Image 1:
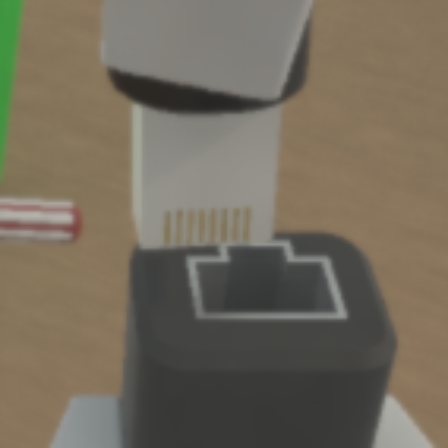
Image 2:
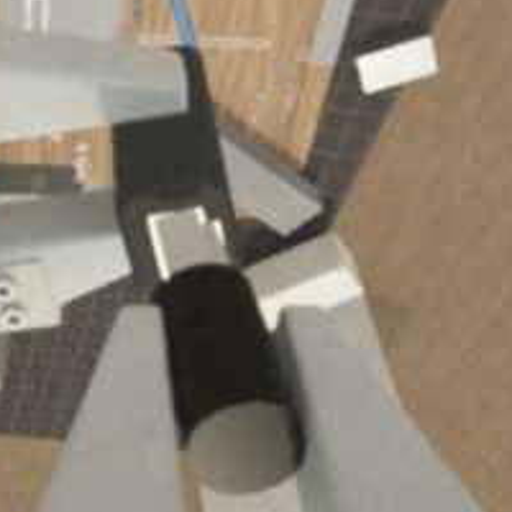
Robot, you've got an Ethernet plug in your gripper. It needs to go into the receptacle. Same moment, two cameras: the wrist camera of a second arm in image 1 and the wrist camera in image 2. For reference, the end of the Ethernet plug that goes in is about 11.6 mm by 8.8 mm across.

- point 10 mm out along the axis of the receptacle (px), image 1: [276, 202]
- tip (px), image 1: [200, 227]
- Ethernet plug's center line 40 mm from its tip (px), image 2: [247, 449]
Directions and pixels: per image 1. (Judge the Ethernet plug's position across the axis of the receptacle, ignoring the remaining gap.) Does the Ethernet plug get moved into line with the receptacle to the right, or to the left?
right
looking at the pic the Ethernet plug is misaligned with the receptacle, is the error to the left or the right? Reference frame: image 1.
to the left
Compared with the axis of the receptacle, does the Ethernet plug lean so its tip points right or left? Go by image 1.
right
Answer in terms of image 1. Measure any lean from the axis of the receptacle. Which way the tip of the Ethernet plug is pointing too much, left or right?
It points too much to the right.
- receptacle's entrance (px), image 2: [182, 244]
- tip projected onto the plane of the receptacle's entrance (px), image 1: [194, 283]
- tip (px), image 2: [182, 241]
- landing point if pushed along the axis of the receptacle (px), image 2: [178, 213]
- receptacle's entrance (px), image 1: [264, 287]
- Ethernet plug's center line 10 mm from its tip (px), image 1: [203, 130]
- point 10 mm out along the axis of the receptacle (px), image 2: [187, 286]
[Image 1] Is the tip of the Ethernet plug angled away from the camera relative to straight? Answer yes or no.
no
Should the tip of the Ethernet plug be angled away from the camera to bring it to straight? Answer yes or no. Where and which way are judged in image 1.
yes
